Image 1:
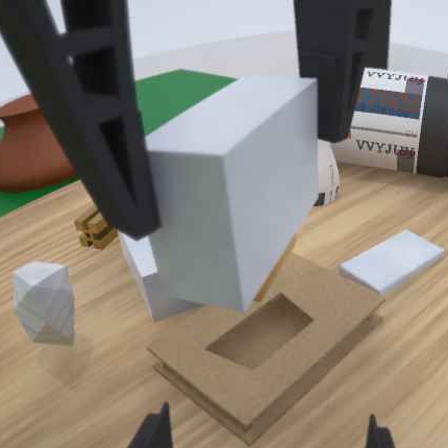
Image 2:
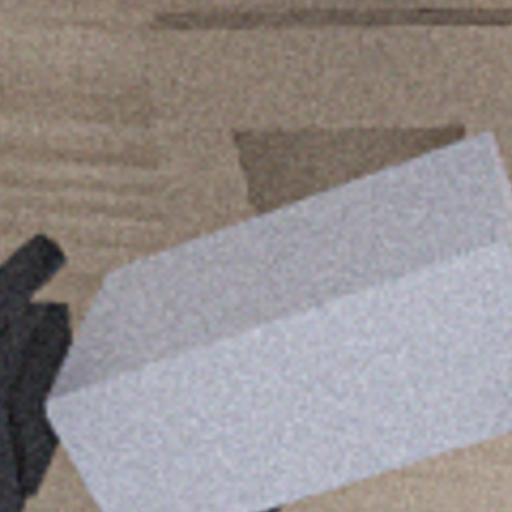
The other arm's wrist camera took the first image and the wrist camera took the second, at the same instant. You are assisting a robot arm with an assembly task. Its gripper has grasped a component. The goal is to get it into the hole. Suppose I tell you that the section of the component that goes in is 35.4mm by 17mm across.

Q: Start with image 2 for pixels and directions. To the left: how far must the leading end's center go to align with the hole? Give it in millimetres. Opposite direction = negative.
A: -2.4

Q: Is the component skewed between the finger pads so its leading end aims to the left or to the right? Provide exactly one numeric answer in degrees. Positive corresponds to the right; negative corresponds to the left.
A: 2

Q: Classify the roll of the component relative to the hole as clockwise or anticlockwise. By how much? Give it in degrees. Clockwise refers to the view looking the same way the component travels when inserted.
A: anticlockwise, 21 deg

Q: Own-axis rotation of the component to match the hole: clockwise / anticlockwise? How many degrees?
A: clockwise, 21 deg

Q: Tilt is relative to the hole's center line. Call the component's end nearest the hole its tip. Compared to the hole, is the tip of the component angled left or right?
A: Right.
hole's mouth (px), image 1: (264, 331)
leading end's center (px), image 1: (253, 267)
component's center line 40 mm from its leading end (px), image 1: (239, 139)
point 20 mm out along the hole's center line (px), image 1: (260, 284)
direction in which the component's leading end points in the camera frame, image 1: [0.02, 0.73, 0.68]
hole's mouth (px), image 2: (349, 184)
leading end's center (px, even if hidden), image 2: (330, 247)
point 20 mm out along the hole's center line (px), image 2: (347, 229)
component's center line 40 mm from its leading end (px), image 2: (309, 372)
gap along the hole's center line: 27.8 mm
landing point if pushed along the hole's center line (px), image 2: (335, 184)
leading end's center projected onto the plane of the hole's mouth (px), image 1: (259, 334)

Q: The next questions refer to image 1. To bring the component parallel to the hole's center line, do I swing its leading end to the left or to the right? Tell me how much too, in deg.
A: left, 1 deg
